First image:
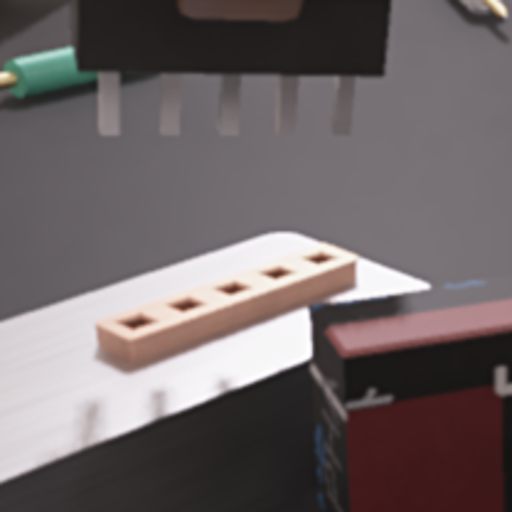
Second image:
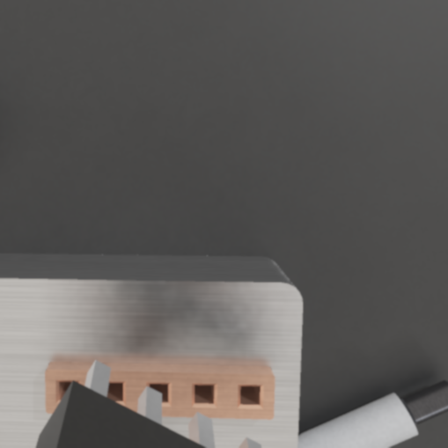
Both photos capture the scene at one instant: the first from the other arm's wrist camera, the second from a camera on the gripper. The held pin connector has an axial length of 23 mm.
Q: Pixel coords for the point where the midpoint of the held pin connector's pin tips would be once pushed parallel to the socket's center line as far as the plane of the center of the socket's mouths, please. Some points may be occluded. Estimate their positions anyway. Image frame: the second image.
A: [192, 362]
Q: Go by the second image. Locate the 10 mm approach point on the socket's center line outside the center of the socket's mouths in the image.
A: [158, 422]
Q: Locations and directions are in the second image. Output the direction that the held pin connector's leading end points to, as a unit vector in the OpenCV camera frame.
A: [0.06, -0.30, 0.95]
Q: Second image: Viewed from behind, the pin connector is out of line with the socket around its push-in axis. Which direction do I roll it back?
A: Counterclockwise
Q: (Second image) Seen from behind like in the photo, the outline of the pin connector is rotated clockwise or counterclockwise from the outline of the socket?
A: clockwise
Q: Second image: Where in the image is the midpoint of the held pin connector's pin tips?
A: [200, 421]
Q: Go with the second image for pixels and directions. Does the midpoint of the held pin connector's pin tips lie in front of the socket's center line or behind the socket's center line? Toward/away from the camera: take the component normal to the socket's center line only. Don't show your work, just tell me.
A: In front
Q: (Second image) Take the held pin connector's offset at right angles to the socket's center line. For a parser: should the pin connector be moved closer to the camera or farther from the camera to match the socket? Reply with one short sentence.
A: It should be moved farther from the camera.
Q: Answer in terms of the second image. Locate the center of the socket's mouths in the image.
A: [158, 394]
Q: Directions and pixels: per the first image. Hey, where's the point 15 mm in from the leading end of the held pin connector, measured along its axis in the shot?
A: [232, 34]
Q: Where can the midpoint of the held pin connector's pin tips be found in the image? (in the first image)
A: [228, 131]
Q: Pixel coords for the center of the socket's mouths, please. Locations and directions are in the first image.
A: [232, 288]
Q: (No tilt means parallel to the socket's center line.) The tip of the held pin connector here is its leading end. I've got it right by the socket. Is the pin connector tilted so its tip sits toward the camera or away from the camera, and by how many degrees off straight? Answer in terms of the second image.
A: Tip toward the camera, 10.7°
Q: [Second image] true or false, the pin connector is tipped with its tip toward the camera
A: true
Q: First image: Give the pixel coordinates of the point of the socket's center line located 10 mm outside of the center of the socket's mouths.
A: [227, 223]
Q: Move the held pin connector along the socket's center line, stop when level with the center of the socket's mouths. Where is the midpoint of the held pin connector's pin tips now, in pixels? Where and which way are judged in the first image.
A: [238, 265]
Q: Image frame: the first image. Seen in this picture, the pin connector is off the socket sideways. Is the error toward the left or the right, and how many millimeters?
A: Toward the right, 1 mm
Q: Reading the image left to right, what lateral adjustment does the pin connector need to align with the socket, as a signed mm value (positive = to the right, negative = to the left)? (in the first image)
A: -1 mm
